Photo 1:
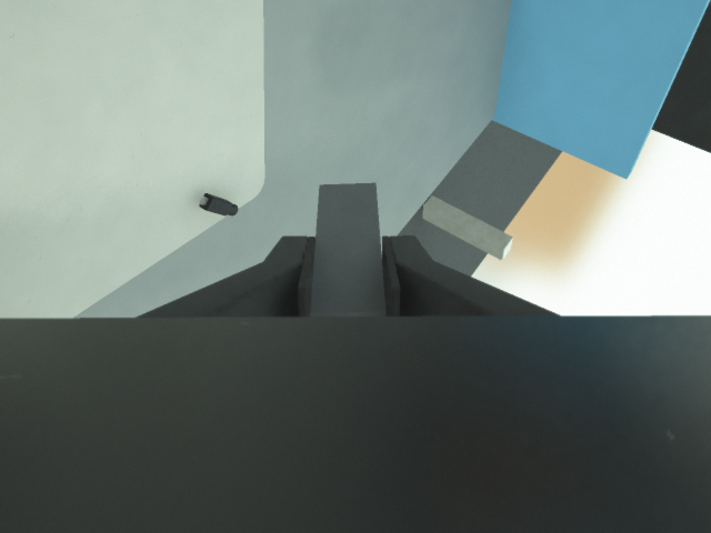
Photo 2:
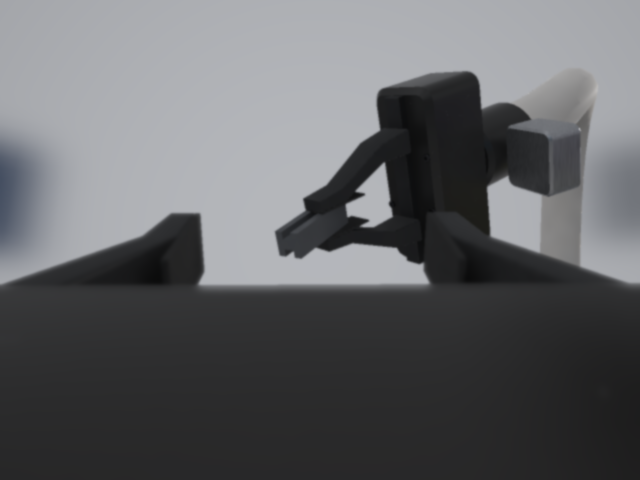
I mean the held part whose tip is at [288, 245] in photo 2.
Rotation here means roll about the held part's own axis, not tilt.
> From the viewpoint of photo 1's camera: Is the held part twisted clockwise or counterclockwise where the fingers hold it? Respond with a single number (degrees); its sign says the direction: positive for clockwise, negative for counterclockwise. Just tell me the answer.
-2

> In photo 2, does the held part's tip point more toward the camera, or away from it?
toward

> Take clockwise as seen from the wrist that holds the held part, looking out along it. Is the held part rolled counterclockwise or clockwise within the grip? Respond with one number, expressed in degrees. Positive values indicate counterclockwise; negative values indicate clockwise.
2

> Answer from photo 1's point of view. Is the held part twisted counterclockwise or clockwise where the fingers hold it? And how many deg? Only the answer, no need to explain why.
counterclockwise, 2 deg

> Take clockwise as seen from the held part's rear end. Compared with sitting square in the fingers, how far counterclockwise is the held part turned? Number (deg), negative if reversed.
2
